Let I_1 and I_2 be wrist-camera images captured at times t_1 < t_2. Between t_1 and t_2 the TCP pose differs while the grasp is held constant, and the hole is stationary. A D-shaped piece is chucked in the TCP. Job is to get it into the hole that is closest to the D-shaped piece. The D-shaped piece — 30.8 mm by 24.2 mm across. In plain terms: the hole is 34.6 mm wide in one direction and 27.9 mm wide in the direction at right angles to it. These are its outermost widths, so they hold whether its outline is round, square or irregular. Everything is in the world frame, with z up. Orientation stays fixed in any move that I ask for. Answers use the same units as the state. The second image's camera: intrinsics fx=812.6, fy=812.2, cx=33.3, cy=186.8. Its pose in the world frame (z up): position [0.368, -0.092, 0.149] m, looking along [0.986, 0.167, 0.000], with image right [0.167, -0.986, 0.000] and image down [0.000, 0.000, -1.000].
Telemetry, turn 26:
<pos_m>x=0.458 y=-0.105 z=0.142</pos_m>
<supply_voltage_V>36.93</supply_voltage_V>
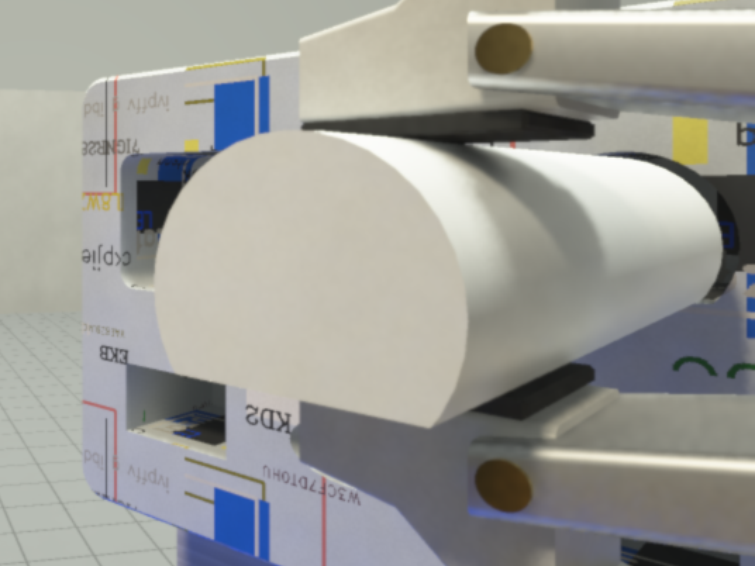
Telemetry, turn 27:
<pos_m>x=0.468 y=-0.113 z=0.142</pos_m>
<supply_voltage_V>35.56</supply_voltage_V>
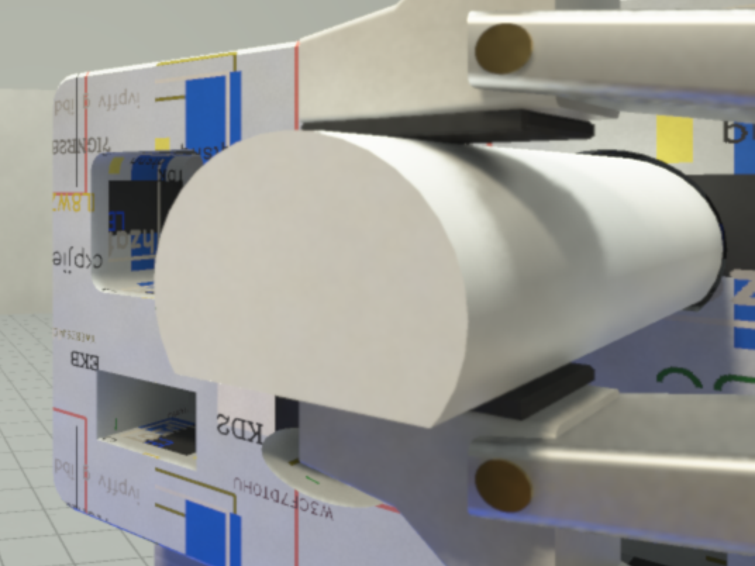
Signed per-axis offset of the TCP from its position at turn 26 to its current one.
x=0.010 y=-0.008 z=0.000

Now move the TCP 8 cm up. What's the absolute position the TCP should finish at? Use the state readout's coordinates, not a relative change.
x=0.468 y=-0.113 z=0.222
